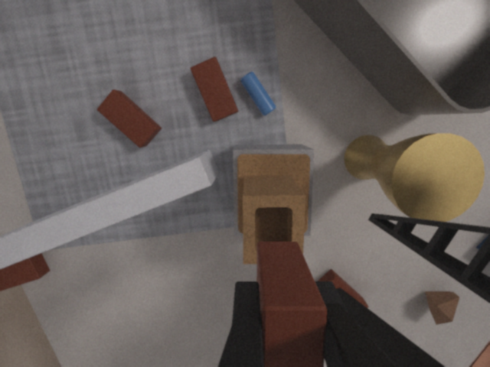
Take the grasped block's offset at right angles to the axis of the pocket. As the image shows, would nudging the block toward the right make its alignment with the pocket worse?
No
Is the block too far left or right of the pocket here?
left
